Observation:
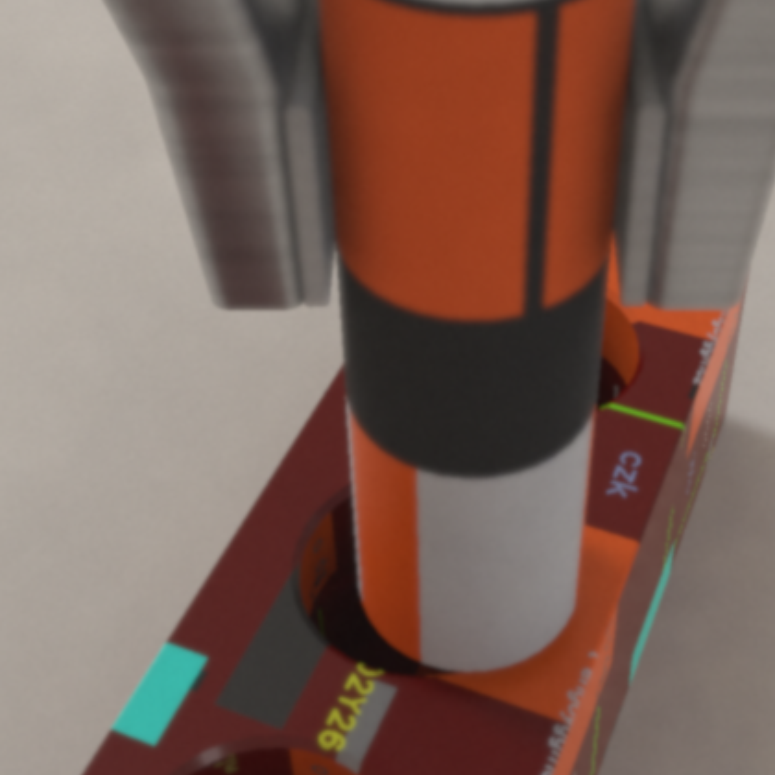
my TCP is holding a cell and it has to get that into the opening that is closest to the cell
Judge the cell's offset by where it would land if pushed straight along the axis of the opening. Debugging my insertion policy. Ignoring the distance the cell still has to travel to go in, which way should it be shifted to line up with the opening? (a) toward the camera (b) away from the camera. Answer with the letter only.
b

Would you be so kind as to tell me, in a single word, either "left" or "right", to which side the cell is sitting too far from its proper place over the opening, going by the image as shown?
right

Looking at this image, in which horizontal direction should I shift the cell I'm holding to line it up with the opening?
To the left.
